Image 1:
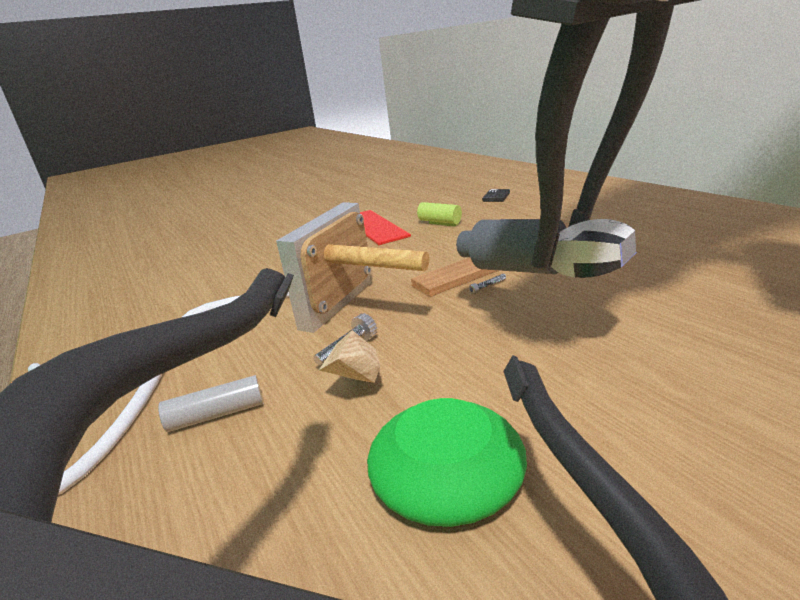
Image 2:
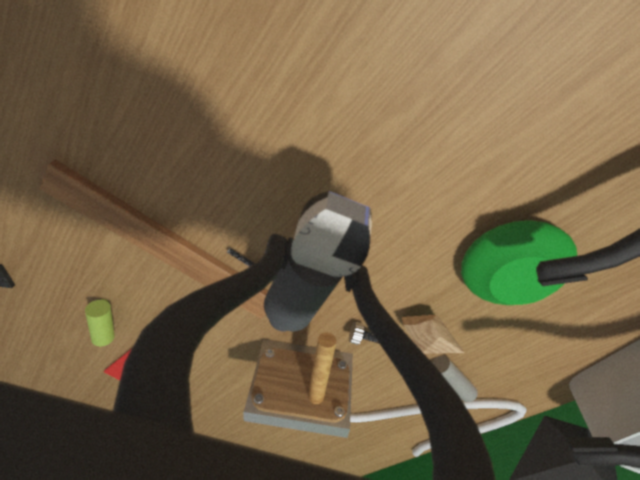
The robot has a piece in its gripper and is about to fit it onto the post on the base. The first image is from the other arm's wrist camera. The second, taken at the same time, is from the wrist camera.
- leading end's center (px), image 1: (464, 244)
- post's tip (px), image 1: (425, 261)
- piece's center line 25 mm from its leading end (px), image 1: (503, 245)
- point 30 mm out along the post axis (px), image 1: (480, 266)
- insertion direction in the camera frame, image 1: [-0.89, -0.11, 0.44]
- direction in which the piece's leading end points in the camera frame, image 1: [-0.71, -0.10, 0.69]
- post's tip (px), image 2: (327, 339)
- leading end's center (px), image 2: (281, 319)
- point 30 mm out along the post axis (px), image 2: (334, 303)
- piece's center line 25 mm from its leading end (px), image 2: (296, 295)
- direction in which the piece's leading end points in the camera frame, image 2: [-0.35, 0.62, 0.70]
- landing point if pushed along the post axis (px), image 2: (280, 332)
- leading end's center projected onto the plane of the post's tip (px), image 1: (444, 242)
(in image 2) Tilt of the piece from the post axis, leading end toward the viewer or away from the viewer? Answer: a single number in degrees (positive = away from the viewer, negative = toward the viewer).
9
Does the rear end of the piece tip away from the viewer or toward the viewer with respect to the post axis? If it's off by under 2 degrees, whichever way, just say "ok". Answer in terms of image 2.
toward
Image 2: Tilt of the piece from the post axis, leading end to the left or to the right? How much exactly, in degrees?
15 degrees left
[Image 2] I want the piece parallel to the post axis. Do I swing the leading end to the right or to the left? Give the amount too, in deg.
15 degrees right
